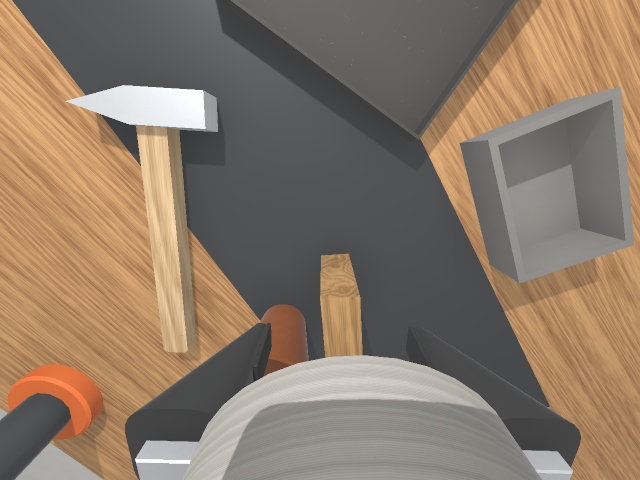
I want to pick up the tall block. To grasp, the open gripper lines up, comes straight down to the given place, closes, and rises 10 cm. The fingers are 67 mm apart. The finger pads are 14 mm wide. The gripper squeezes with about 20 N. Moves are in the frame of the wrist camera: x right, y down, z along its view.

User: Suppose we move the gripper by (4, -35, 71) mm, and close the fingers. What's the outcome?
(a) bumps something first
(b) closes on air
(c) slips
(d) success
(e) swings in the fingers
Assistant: b

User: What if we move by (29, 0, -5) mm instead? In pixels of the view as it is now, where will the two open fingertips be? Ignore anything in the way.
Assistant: (329, 337) and (470, 341)

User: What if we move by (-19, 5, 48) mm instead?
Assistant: (256, 317) and (356, 319)

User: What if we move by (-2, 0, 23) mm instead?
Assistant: (275, 320) and (390, 323)

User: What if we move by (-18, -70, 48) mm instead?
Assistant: (257, 205) and (357, 208)
